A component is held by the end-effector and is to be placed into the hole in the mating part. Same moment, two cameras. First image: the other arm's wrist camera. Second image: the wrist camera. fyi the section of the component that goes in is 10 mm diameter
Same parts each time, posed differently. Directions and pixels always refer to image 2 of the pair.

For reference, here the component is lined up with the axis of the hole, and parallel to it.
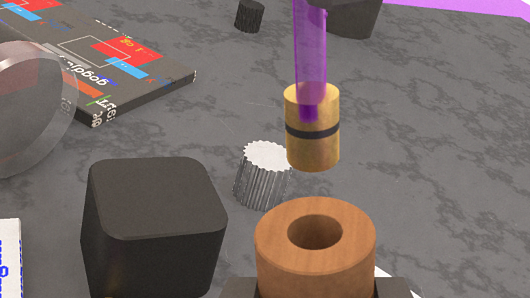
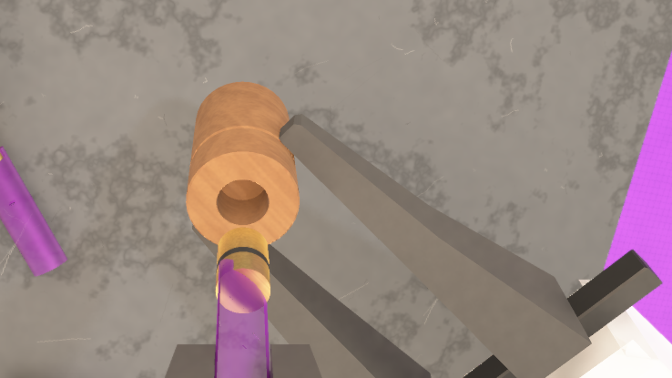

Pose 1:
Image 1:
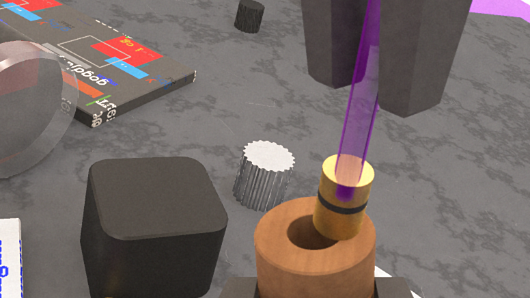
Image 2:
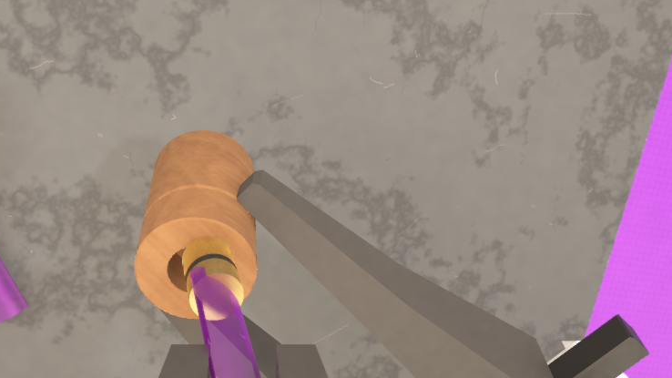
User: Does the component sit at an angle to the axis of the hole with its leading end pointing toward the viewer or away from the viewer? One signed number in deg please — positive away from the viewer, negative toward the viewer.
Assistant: 4
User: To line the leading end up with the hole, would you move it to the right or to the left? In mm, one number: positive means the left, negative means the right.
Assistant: 2
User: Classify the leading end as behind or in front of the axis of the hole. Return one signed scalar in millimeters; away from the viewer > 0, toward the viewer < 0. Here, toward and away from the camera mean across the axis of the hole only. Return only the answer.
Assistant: -4
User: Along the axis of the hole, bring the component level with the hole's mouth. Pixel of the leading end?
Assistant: (206, 254)
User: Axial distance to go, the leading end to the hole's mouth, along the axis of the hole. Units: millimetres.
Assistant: 1 mm

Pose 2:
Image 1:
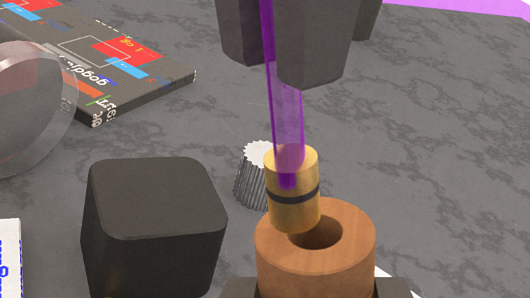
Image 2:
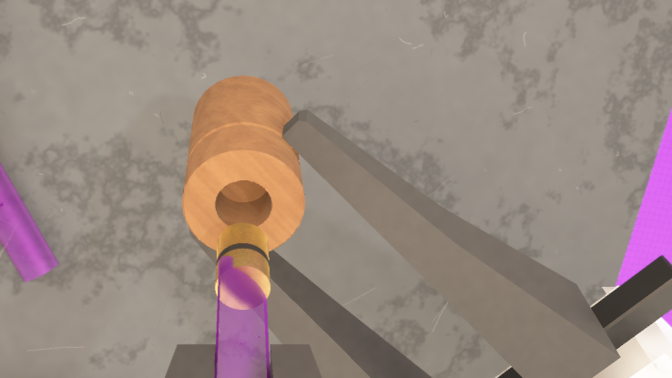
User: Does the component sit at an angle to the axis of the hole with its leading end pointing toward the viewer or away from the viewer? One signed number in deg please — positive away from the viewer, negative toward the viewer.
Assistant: -2
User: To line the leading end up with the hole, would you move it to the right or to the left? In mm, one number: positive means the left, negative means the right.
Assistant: 0
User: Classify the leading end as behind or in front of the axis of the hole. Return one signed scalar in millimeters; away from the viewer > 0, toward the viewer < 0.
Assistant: 5
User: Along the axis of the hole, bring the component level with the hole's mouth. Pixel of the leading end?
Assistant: (242, 226)
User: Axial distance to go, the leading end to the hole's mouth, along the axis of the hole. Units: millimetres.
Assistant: 6 mm

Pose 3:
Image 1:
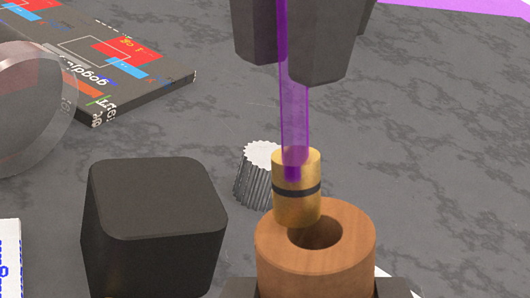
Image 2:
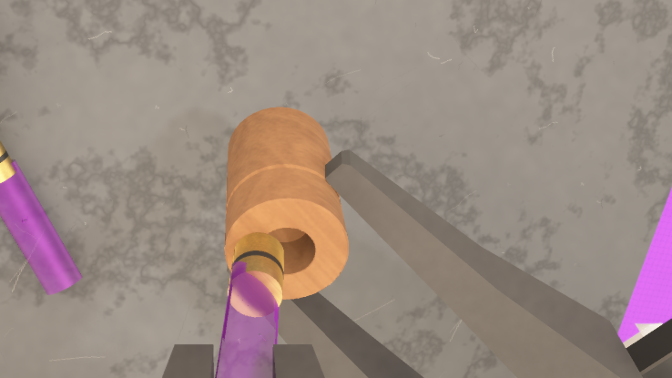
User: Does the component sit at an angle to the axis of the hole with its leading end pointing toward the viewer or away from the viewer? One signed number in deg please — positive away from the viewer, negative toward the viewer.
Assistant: 5
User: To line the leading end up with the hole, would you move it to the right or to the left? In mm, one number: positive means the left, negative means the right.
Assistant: -5
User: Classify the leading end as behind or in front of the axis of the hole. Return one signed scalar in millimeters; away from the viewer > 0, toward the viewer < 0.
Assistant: -1
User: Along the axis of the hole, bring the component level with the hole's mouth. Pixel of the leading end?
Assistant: (259, 251)
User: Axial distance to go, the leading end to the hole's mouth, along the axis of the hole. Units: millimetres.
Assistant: 1 mm

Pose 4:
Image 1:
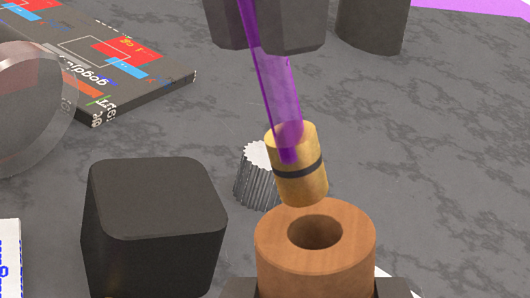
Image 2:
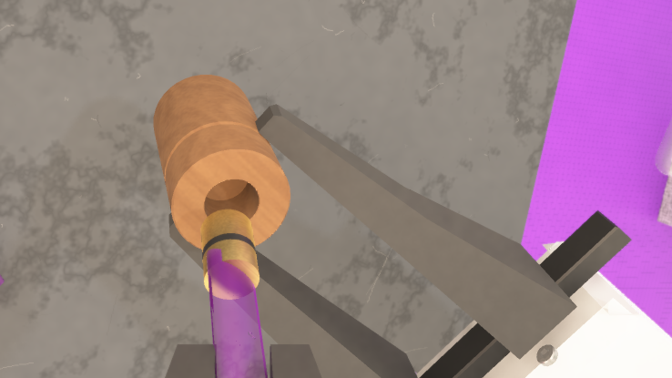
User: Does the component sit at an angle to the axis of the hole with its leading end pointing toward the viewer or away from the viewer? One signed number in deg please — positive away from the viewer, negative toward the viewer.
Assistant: -6
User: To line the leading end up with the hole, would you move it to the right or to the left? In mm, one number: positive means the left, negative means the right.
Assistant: -3
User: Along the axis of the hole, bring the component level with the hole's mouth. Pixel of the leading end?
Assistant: (219, 205)
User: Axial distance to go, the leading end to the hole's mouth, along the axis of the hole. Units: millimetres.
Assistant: 8 mm
